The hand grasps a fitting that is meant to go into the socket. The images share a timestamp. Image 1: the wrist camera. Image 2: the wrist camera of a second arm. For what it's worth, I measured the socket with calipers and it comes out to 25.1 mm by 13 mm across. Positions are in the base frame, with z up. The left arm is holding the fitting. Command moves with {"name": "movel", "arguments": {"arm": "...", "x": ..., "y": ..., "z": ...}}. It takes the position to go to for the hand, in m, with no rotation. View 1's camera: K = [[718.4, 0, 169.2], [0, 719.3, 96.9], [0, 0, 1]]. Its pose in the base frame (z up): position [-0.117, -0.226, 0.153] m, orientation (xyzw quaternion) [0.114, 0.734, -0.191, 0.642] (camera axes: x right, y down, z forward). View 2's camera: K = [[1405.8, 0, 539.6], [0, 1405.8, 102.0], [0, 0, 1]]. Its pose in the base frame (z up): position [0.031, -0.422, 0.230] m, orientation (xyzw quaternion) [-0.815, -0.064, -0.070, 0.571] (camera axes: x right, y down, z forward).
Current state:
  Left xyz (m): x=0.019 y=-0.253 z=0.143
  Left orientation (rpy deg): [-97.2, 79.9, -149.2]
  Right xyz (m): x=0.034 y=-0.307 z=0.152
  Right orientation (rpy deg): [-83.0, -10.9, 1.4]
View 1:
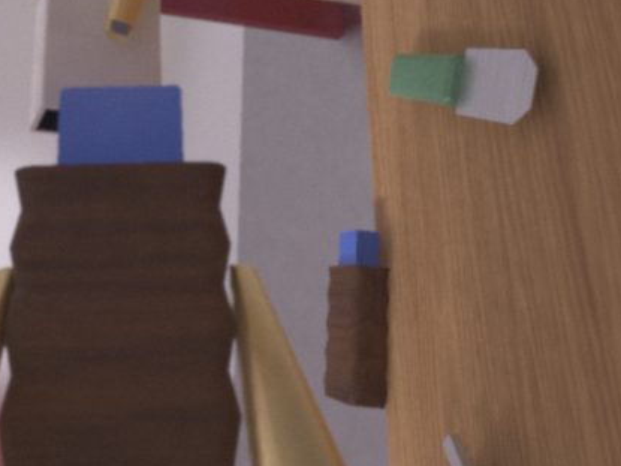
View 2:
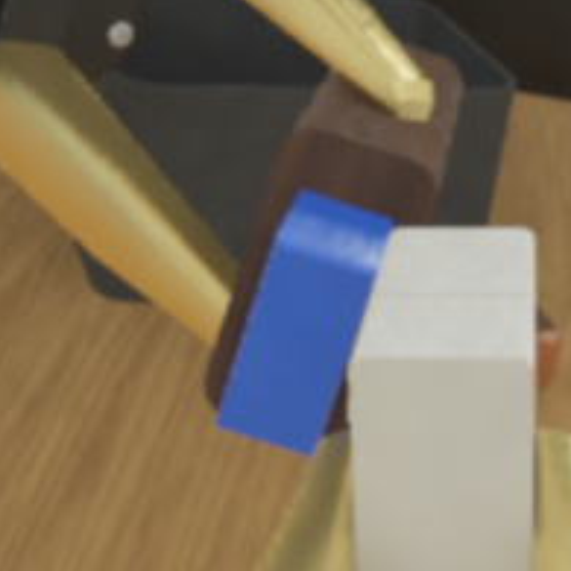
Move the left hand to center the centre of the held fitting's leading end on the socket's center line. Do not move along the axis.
{"name": "movel", "arguments": {"arm": "left", "x": 0.037, "y": -0.252, "z": 0.147}}

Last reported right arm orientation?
[-83.0, -10.9, 1.4]
